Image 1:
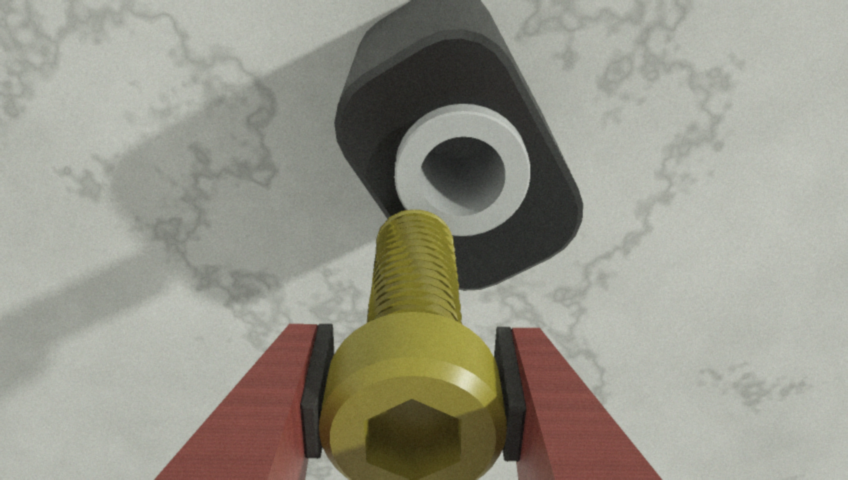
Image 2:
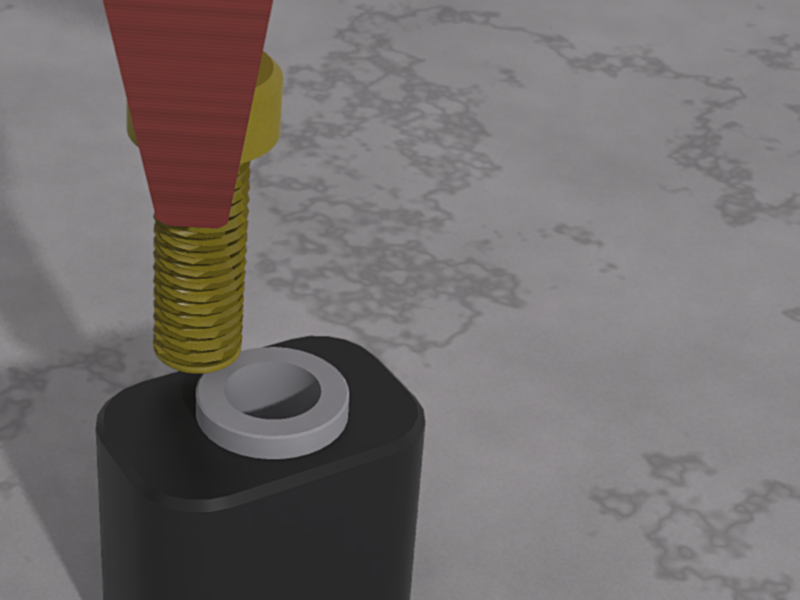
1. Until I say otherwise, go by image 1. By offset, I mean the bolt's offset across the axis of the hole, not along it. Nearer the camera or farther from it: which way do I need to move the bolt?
Nearer the camera.
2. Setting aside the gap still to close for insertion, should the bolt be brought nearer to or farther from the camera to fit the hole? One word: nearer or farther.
nearer
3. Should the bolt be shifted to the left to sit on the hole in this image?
No
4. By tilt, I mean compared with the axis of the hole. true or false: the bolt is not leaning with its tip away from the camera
false
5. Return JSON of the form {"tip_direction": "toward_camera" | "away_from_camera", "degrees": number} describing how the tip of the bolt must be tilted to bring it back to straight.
{"tip_direction": "toward_camera", "degrees": 1.5}
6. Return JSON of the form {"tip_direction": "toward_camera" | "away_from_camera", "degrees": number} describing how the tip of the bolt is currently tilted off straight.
{"tip_direction": "away_from_camera", "degrees": 1.5}
